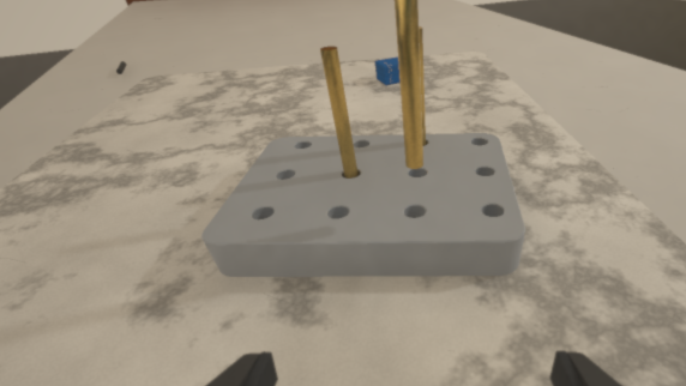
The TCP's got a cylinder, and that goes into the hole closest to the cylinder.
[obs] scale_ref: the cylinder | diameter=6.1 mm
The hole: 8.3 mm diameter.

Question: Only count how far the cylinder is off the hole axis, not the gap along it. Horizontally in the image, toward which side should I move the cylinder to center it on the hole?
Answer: The left.
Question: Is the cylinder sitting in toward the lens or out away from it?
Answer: in
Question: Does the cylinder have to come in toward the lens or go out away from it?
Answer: out
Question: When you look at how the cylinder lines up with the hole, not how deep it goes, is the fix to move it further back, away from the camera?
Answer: Yes
